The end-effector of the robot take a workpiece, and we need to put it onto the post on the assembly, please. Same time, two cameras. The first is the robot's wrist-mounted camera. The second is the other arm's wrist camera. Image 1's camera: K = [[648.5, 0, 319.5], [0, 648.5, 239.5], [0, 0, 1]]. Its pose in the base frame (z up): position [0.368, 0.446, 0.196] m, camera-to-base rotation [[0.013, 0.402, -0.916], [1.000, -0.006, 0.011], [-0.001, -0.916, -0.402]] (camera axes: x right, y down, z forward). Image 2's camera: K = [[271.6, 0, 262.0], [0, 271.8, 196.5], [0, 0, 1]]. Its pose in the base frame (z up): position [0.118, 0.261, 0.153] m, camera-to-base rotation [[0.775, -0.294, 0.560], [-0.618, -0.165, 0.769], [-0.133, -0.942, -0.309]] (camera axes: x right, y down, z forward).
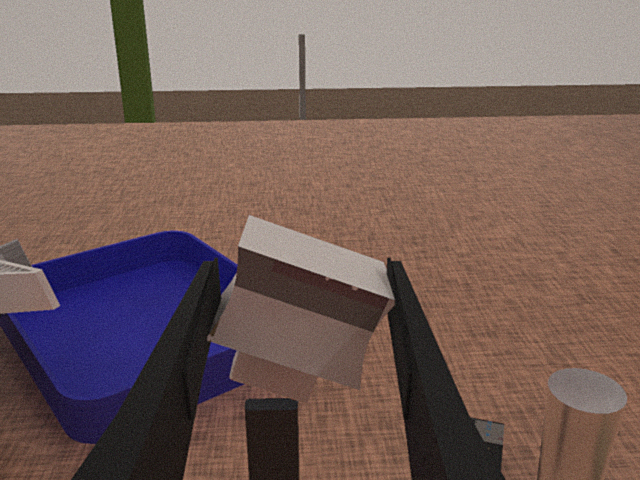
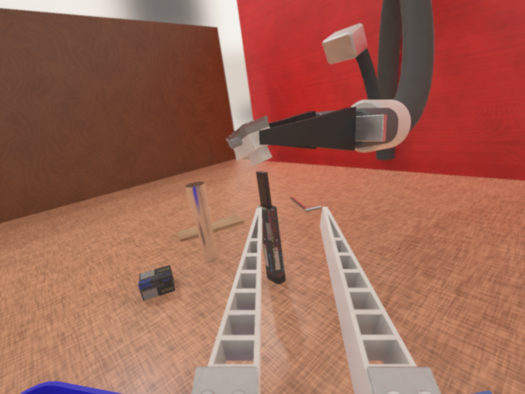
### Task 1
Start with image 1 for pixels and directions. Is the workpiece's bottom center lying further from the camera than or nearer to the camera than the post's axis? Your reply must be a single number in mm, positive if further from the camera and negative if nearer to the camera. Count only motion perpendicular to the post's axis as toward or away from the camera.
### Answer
-2.2
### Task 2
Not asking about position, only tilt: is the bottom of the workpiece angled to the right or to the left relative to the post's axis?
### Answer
left
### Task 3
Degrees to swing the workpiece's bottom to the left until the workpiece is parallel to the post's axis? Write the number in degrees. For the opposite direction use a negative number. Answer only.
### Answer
-21.1
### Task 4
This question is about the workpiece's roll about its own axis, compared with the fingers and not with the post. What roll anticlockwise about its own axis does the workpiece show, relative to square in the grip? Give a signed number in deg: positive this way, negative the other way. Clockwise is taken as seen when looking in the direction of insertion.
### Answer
+1.3
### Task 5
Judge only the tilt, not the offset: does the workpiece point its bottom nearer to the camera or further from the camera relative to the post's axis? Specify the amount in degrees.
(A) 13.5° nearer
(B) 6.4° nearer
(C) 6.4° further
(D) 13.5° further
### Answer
B
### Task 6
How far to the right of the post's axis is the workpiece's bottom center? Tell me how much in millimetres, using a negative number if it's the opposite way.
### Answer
-0.2
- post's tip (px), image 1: (271, 404)
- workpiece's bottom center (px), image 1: (269, 381)
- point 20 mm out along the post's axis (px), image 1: (268, 327)
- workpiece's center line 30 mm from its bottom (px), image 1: (317, 257)
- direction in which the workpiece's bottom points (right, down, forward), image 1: [-0.35, 0.90, 0.25]
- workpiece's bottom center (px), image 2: (262, 161)
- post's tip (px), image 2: (261, 171)
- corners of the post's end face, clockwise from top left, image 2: (255, 171), (259, 170), (268, 172), (264, 173)
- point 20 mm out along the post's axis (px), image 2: (258, 147)
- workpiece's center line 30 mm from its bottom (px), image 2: (246, 128)
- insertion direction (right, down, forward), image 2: [0.13, 0.94, 0.31]
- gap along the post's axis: 7.9 mm
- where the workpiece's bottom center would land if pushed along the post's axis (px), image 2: (263, 171)
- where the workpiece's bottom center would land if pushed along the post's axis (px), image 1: (270, 410)
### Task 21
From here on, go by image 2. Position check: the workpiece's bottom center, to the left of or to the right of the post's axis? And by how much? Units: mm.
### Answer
right, 1.8 mm
